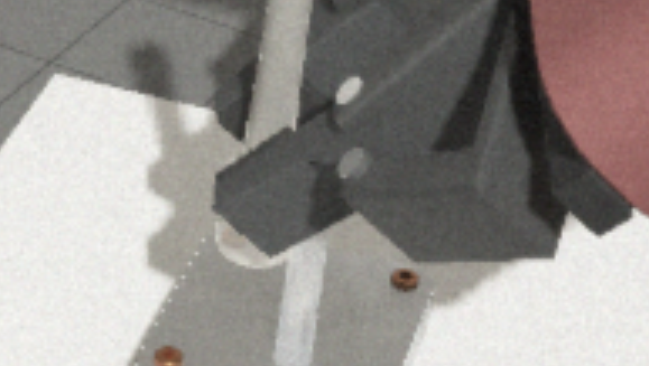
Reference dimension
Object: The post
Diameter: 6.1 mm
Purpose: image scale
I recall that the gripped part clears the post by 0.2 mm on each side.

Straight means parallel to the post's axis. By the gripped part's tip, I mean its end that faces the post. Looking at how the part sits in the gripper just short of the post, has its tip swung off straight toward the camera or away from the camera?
Its tip has swung 8.1° away from the camera.

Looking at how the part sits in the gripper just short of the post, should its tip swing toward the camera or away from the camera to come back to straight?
Its tip should swing 8.1° toward the camera.

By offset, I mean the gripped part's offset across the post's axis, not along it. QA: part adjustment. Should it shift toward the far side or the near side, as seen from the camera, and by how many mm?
Far side, 7 mm

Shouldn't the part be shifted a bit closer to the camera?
No

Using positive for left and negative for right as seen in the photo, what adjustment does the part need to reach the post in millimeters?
-9 mm
